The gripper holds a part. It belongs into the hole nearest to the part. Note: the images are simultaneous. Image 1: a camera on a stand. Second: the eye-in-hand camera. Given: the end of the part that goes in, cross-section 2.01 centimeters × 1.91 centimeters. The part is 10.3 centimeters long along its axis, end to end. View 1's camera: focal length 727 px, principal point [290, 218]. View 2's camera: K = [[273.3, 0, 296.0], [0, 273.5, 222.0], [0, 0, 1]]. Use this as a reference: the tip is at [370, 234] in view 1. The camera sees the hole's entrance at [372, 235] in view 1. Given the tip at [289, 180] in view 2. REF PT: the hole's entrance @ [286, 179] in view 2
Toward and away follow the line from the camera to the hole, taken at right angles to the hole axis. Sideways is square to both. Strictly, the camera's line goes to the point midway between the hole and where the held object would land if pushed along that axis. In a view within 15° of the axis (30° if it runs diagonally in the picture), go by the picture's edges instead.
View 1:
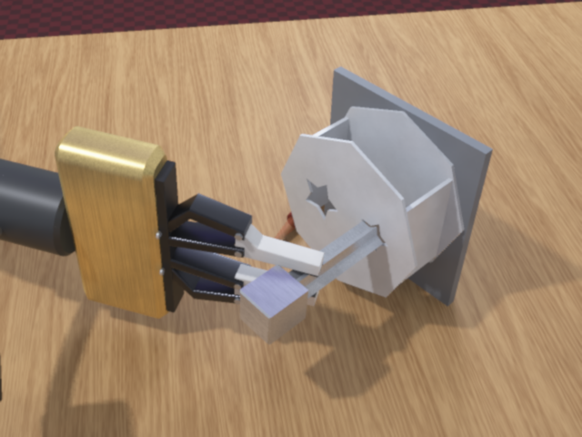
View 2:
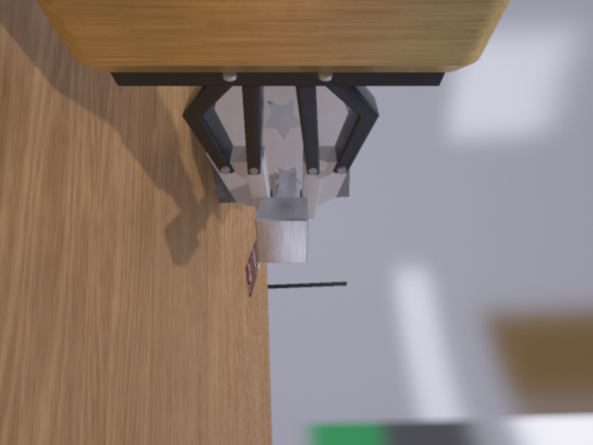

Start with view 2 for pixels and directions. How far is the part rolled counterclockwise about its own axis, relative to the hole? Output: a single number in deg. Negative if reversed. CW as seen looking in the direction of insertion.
-3.2
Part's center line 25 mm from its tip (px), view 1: [344, 253]
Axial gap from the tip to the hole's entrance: 2.4 mm
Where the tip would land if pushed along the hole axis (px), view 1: [373, 232]
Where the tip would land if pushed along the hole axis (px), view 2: [289, 180]
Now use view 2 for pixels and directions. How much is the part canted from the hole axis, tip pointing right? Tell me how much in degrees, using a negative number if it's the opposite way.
0.5
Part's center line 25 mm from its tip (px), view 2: [288, 190]
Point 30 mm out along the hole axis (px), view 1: [341, 257]
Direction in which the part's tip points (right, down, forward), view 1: [0.72, -0.47, 0.51]
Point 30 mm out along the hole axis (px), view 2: [285, 191]
